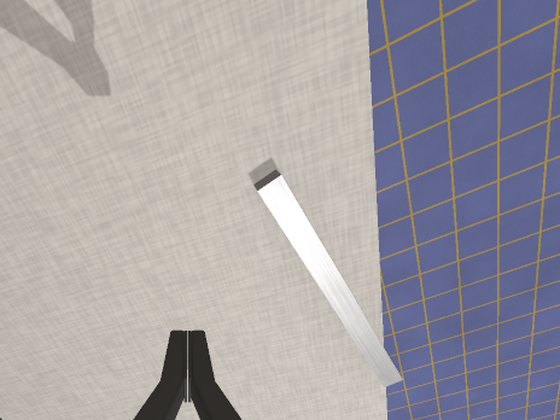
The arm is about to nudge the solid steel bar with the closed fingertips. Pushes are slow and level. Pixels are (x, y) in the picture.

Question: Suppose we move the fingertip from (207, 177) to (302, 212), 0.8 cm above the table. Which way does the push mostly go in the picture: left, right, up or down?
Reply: right

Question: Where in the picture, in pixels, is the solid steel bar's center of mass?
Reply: (339, 297)

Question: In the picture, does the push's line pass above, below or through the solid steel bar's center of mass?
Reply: Above it

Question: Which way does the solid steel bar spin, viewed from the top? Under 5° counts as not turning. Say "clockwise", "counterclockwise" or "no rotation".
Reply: clockwise
